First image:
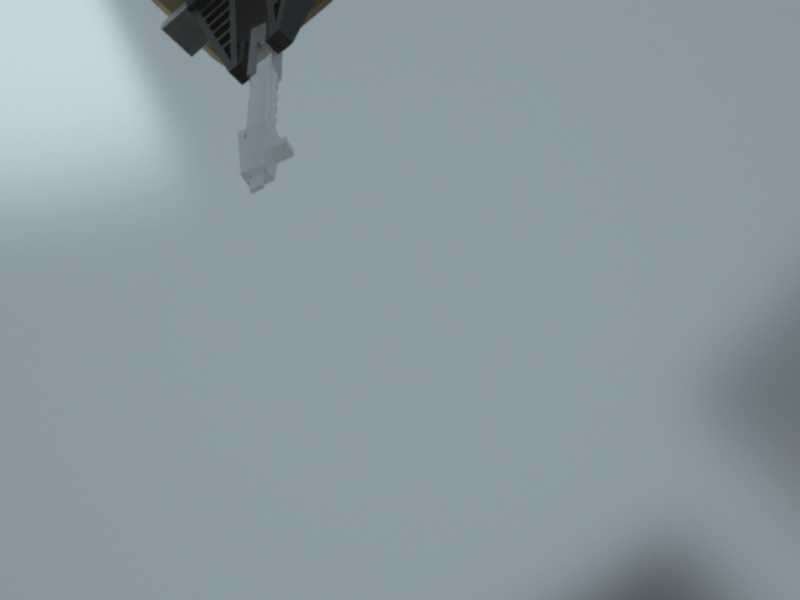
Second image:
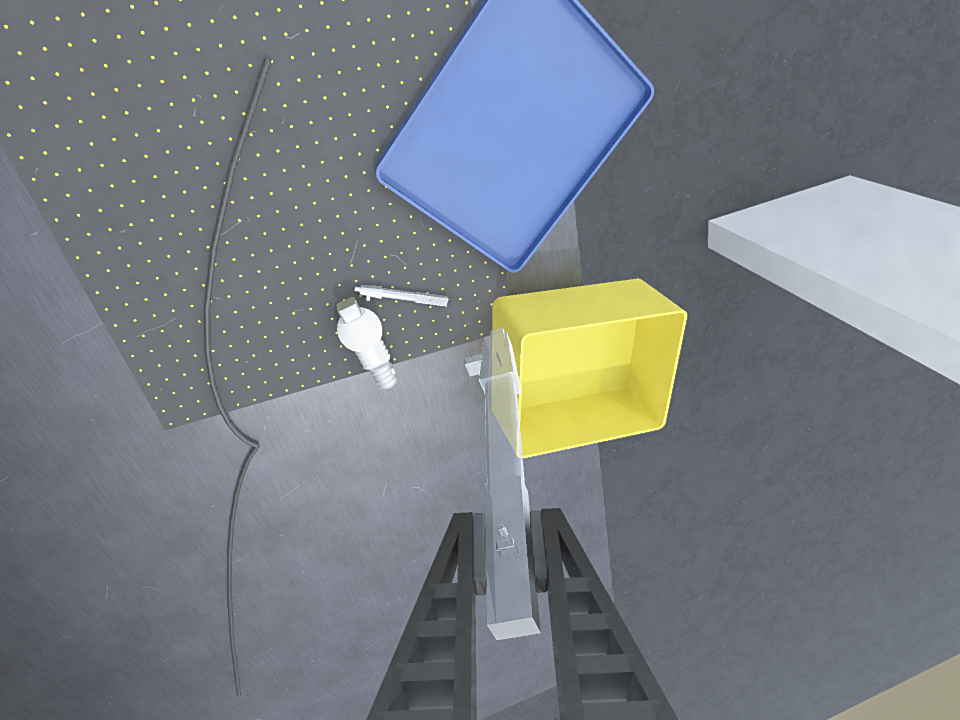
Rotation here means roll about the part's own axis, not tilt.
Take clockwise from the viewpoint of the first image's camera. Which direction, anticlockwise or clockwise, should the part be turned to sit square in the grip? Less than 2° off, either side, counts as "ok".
anticlockwise
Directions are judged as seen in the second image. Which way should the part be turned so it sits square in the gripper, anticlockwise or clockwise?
clockwise
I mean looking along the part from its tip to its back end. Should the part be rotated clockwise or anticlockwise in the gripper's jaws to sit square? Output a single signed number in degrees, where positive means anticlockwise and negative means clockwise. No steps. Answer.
14.4
